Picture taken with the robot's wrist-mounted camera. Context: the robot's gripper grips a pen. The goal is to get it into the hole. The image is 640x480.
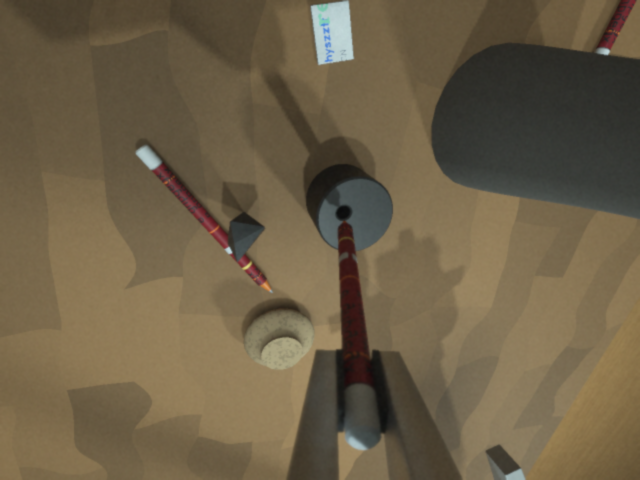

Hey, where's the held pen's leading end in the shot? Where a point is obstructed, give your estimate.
(344, 220)
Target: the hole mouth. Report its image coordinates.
(343, 212)
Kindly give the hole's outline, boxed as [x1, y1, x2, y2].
[336, 205, 350, 219]
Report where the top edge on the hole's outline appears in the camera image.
(344, 205)
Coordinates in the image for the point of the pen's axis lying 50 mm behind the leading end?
(347, 258)
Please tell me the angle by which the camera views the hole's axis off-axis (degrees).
27°
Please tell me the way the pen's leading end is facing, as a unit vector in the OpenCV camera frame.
[0.03, -0.44, 0.90]
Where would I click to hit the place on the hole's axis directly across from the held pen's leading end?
(348, 218)
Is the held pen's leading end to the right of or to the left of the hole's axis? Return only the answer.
Left
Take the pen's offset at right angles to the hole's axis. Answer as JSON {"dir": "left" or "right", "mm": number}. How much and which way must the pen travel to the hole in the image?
{"dir": "right", "mm": 2.8}
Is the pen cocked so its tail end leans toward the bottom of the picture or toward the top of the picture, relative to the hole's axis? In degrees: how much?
Down, 1°
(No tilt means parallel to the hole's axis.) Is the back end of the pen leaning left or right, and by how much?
Left, 15°
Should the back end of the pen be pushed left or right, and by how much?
Right, 15°
